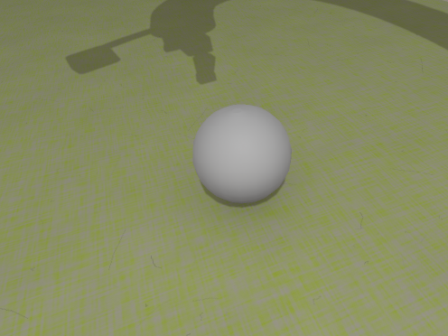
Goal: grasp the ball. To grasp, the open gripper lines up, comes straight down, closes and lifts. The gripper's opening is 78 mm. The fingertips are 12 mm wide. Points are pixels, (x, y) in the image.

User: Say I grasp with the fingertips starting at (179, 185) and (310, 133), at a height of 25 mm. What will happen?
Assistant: It's held firmly, and lifts cleanly.
